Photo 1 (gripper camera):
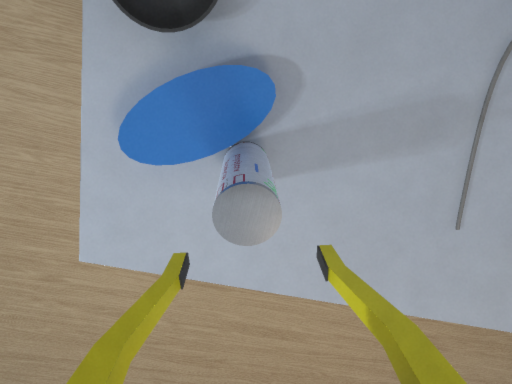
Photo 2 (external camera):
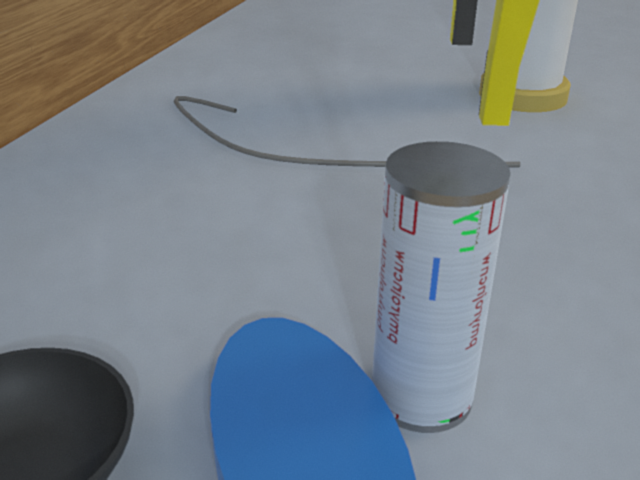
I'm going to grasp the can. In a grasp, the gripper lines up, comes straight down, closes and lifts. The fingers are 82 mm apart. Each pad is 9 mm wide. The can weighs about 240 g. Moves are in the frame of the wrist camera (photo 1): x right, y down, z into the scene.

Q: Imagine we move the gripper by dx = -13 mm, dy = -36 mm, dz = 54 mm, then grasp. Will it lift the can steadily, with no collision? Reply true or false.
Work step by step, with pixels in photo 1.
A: Open fingertips: [188, 199] and [287, 194]
Their height above the table: 109 mm
Way in: clear.
The fingers overlap it by 25 mm from their tips.
Width at the pads: 54 mm
Once gripped, the pads press on it head-on.
Weight: about 240 g
Center of mass: [246, 184], 6 mm horizontally from the middle of where it's gripped
The pads can hold that.
Answer: true
